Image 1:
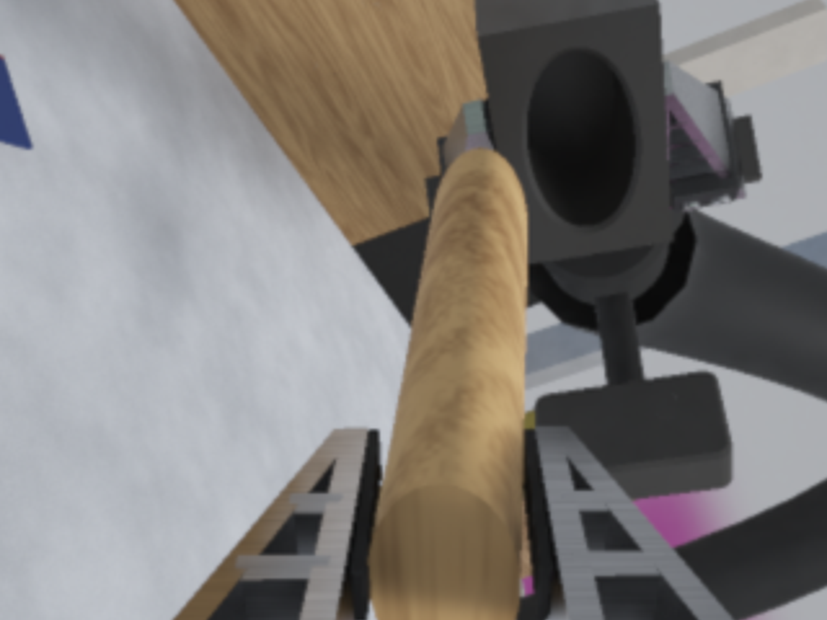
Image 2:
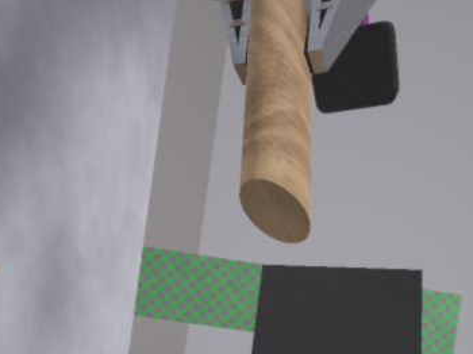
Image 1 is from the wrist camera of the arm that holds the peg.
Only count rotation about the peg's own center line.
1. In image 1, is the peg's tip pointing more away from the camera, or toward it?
away
